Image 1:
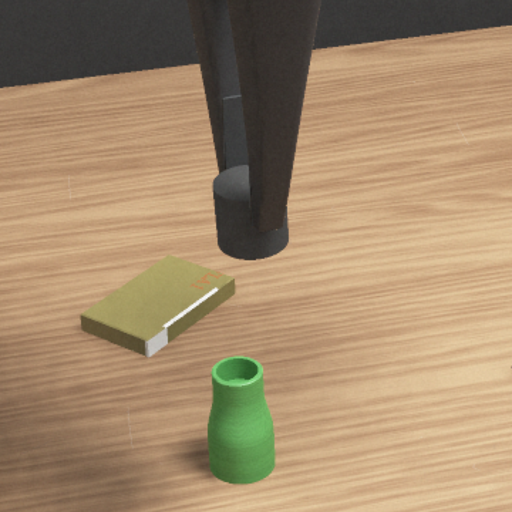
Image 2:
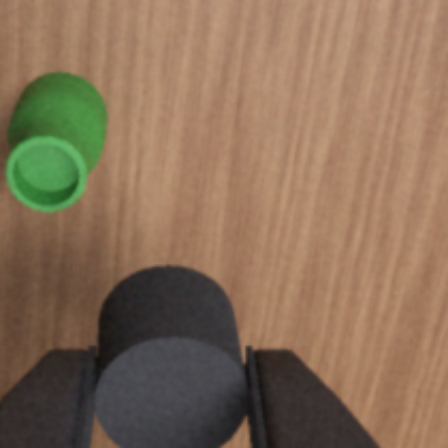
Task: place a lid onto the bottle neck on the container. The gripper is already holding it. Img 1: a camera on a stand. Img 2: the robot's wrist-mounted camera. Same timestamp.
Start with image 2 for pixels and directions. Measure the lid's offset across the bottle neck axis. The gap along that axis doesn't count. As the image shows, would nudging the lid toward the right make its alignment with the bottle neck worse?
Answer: Yes
